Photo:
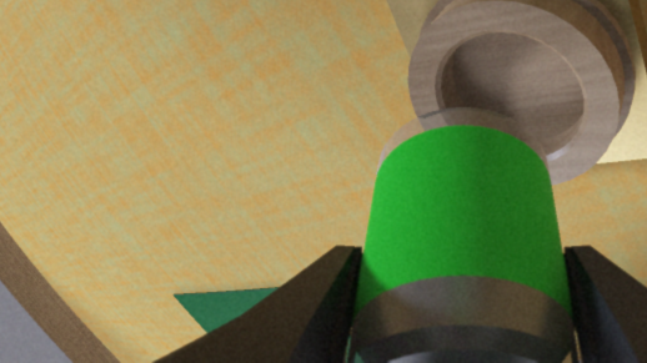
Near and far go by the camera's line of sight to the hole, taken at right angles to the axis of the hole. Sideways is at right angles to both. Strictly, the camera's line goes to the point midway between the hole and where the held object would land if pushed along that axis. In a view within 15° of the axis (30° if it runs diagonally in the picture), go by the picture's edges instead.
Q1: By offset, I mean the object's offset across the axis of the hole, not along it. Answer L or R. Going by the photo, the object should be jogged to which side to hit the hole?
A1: R
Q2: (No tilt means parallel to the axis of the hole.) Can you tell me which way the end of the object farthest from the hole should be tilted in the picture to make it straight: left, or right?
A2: Left
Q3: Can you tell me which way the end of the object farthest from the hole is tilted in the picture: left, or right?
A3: Right
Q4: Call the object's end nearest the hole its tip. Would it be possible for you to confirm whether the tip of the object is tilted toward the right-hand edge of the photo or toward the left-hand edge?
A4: It is tilted toward the left-hand edge.
